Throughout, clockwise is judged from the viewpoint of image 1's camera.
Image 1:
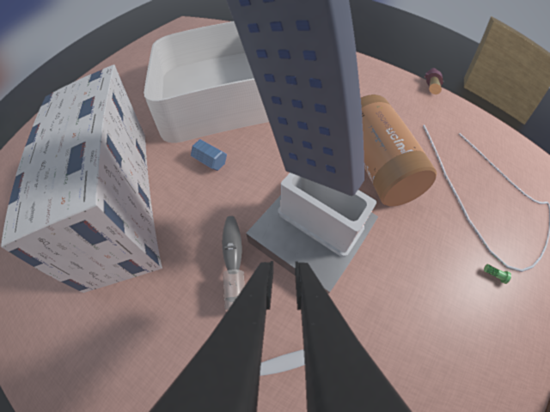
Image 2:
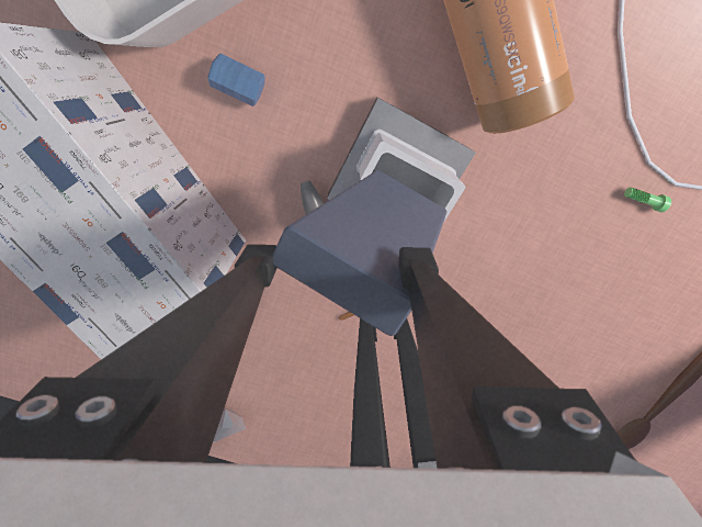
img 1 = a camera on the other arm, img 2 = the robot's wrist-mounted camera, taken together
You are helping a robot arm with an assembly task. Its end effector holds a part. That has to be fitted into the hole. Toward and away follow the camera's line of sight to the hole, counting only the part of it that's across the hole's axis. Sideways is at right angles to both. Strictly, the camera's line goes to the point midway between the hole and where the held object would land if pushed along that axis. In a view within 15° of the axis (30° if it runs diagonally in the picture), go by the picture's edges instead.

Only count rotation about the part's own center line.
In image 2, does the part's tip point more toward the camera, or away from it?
away
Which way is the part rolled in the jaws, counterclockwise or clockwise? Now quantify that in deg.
27 degrees clockwise
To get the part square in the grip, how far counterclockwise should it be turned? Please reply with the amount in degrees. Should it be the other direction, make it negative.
27
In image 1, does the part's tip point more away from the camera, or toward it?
away
